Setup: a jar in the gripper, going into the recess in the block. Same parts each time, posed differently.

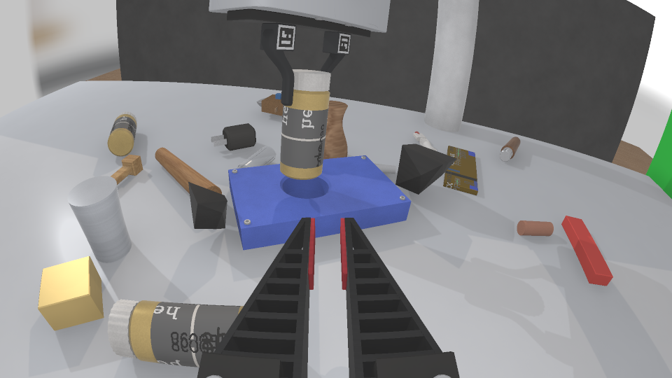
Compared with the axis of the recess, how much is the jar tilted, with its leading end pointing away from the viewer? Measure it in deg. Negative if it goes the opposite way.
-6.9

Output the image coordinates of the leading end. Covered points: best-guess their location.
(300, 172)

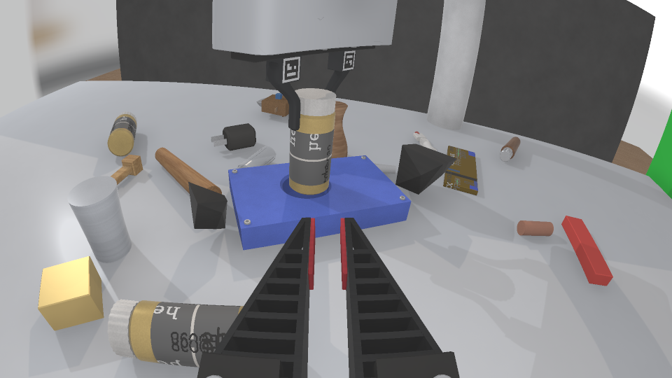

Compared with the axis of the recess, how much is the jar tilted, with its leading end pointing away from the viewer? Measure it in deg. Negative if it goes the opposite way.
0.0

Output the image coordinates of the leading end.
(308, 185)
